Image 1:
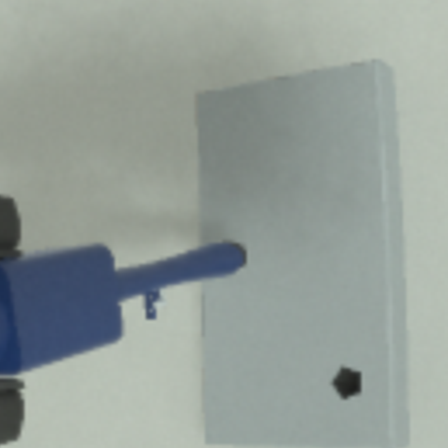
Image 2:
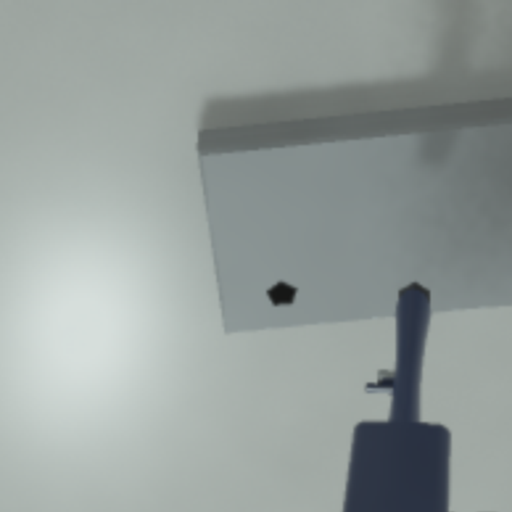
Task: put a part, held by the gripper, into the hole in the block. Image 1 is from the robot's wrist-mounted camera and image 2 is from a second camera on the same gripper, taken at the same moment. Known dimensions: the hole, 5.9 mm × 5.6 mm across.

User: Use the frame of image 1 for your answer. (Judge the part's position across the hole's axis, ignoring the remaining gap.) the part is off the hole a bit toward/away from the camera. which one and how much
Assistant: away, 12.0 mm
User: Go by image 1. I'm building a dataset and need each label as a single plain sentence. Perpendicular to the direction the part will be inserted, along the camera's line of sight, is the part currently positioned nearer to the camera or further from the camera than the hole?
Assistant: It is positioned further from the camera.
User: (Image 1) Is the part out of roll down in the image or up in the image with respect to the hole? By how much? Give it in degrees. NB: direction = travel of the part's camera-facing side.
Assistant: Can't tell exactly from this view: somewhere between 20 degrees up and 8 degrees down. I'd look again from closer, or from another side.
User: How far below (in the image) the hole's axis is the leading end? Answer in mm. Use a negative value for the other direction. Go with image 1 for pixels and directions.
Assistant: -20.9
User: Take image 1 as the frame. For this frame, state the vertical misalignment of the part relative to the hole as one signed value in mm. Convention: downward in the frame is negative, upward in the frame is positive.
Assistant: +20.9 mm
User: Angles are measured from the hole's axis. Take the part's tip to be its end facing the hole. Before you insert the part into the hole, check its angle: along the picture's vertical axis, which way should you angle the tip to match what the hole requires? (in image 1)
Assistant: Down
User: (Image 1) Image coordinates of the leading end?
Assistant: [235, 255]
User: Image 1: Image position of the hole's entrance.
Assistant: [347, 382]
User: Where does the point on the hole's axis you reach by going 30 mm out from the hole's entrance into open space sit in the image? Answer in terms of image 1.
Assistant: [262, 392]
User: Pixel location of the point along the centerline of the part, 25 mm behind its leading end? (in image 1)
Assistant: [142, 278]
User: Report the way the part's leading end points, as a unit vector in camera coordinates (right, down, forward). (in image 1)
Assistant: [0.57, -0.18, 0.80]
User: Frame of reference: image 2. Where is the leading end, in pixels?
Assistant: [414, 294]
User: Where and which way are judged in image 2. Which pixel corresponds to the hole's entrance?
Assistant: [282, 294]
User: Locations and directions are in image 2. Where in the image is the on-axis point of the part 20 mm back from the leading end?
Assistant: [408, 371]
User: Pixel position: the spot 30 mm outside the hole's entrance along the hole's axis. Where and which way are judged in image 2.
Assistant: [292, 402]
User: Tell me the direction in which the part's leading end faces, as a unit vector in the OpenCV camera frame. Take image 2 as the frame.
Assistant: [0.16, -0.66, 0.73]
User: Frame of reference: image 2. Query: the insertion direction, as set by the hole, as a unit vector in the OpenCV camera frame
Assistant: [-0.04, -0.68, 0.74]
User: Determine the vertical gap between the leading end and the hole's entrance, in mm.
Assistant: 18.6 mm
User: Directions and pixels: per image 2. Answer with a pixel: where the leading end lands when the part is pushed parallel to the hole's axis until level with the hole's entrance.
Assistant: [398, 232]
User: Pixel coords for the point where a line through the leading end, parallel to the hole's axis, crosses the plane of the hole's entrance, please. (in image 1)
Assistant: [288, 263]
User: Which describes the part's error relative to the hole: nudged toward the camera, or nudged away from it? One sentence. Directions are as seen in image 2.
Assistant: It's nudged toward the camera.
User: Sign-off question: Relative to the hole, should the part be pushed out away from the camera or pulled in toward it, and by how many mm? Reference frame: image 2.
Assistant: Out away from the camera, 8.5 mm
